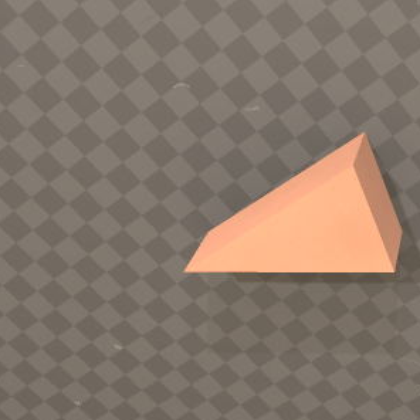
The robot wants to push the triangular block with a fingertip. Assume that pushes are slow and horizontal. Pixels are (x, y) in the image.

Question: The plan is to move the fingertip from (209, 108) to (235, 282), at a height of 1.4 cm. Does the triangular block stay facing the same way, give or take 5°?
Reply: No.
